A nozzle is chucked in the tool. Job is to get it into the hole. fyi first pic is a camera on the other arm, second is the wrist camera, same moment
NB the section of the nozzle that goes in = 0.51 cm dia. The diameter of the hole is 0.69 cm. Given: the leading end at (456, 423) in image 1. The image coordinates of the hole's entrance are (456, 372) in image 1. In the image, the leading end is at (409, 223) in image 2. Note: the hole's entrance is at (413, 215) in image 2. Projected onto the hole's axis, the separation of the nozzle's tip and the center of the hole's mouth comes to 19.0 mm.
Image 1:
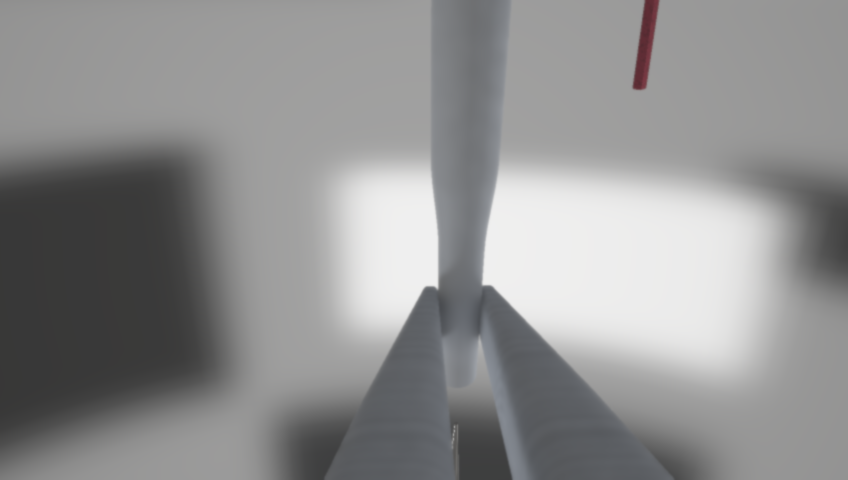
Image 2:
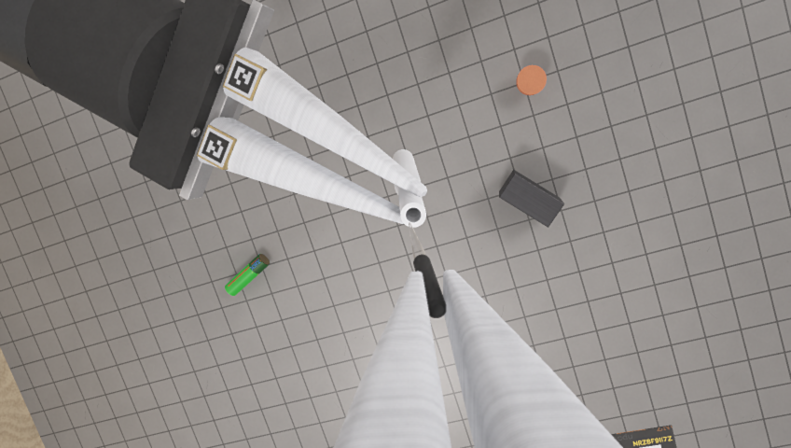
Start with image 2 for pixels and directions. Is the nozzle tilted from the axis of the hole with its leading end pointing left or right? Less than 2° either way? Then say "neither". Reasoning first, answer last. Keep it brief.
Leading end at (409, 223)
50 mm back along its center line: (424, 269)
If it were straight, that would be at (415, 264)
The difference has a component of 8.4 px right
At about 3.07 px/mm, that's 8.4 / 3.07 = 2.7 mm
Its rear end leans asin(2.7 / 50) = 3° that way, so its leading end points left
Answer: left
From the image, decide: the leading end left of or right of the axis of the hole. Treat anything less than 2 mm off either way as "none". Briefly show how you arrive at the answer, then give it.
Leading end at (409, 223), hole at (413, 215)
Gap along the axis ≈ 19.0 mm
Pushed straight in, it lands at (407, 211)
Its miss has a component of 5.7 px left
Scale that way ≈ 2.25 px/mm
Offset = 5.7 / 2.25 = 2.5 mm
Answer: left
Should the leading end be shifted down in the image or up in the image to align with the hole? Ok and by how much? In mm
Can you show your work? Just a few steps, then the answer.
Leading end at (409, 223), hole at (413, 215)
Gap along the axis ≈ 19.0 mm
Pushed straight in, it lands at (407, 211)
Its miss has a component of 3.2 px up in the image
Scale that way ≈ 2.18 px/mm
Offset = 3.2 / 2.18 = 1.5 mm
Answer: 1.5 mm down
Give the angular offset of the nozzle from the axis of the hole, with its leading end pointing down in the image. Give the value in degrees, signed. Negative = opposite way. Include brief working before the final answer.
Leading end at (409, 223)
50 mm back along its center line: (424, 269)
If it were straight, that would be at (415, 264)
The difference has a component of 5.2 px down in the image
At about 2.9 px/mm, that's 5.2 / 2.9 = 1.8 mm
Its rear end leans asin(1.8 / 50) = 2° that way, so its leading end points up in the image
Answer: -2
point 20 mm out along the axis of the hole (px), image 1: (454, 417)
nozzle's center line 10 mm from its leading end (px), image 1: (455, 442)
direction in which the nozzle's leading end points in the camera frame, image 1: [0.01, -0.78, -0.62]
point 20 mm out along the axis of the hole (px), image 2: (415, 227)
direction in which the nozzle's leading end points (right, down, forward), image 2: [-0.07, -0.30, 0.95]
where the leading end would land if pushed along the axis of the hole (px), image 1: (458, 380)
